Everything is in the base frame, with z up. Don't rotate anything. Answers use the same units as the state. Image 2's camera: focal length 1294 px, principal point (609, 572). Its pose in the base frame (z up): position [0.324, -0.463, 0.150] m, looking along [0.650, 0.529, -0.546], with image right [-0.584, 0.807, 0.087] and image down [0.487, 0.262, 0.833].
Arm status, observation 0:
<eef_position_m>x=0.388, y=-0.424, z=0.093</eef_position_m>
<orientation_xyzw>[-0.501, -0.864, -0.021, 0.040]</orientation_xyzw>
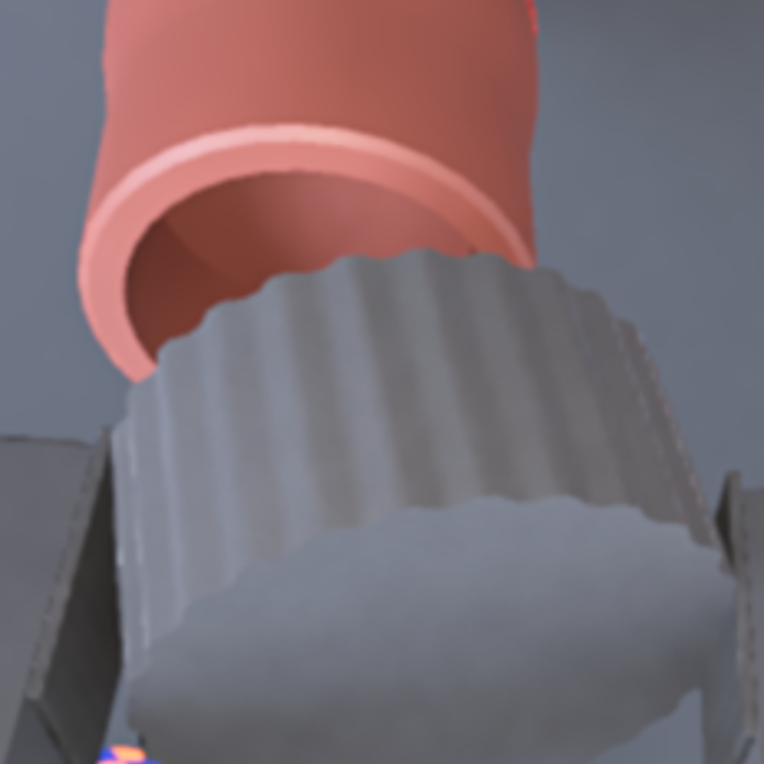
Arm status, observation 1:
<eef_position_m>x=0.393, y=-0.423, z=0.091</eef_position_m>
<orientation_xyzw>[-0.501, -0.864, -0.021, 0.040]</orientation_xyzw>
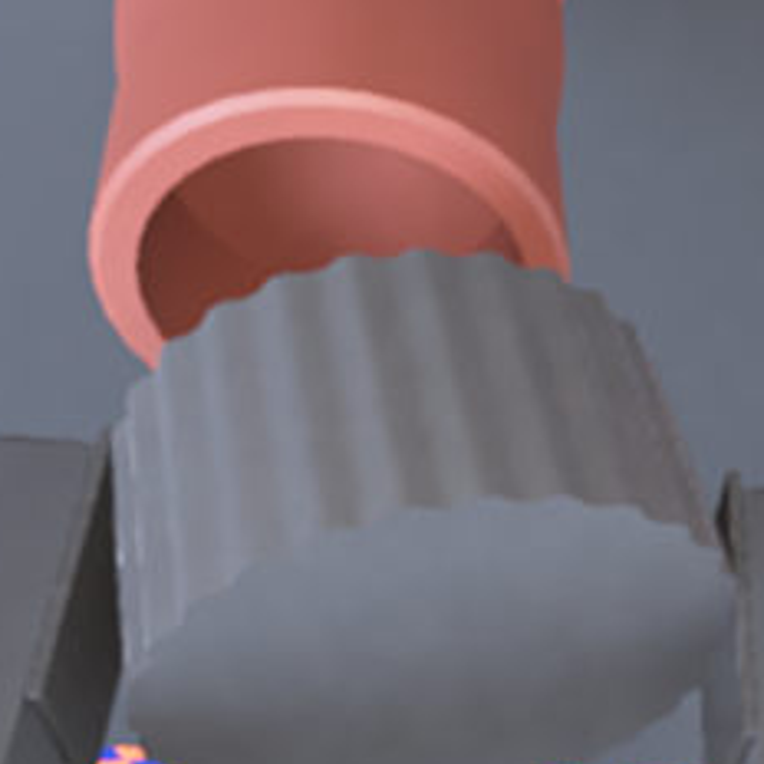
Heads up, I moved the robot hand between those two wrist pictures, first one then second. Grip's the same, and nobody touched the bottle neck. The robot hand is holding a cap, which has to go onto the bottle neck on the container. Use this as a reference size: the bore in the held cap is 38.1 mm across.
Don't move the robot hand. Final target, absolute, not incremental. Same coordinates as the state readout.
x=0.393, y=-0.423, z=0.091
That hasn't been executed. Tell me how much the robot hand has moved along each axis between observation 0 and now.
x=0.005, y=0.001, z=-0.002
